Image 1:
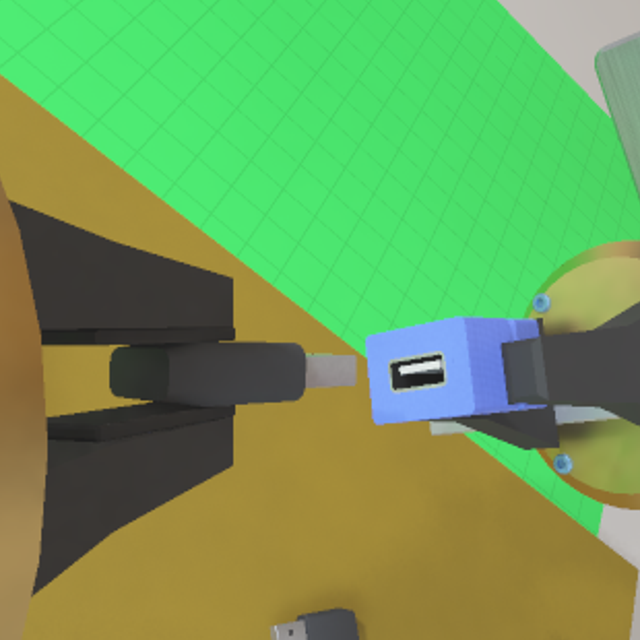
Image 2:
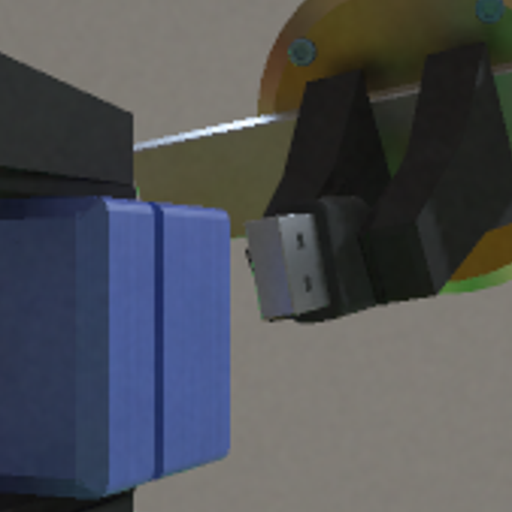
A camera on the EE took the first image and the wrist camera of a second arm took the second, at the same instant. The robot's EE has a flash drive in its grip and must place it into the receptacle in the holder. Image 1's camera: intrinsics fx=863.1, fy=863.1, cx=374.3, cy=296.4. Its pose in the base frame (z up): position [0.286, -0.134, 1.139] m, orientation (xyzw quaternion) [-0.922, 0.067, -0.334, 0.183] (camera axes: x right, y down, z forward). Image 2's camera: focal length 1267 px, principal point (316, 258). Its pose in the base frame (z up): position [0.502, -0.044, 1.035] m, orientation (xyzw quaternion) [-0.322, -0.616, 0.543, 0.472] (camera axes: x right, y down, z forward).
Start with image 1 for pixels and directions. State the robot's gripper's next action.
Tilt the flash drive's tail end 4° to the far side, pivoting on its tip. Twist it 9° counterclockwise, as seen from its tail end. Move the flash drive 1 mm toward the bottom of the picture and 6 mm to the far side. Then slide it straight in.

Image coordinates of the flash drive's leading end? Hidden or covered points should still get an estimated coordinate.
(327, 369)

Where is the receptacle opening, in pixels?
(416, 372)

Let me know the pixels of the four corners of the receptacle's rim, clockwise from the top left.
(390, 363), (441, 353), (445, 382), (393, 390)

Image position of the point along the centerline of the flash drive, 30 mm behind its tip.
(162, 372)

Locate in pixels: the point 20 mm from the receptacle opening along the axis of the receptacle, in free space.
(335, 375)

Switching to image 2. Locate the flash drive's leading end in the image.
(268, 268)

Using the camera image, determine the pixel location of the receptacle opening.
(152, 333)

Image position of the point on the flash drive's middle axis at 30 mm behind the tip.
(354, 253)

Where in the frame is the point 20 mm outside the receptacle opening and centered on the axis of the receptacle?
(239, 324)

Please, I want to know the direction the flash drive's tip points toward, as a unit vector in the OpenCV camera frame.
[-0.36, 0.06, -0.93]

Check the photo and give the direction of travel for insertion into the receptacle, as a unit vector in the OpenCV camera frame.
[-0.37, -0.01, -0.93]

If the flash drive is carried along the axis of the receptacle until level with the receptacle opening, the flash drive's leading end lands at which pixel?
(155, 268)

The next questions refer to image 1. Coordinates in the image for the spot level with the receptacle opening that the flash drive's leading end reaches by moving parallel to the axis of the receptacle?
(443, 366)
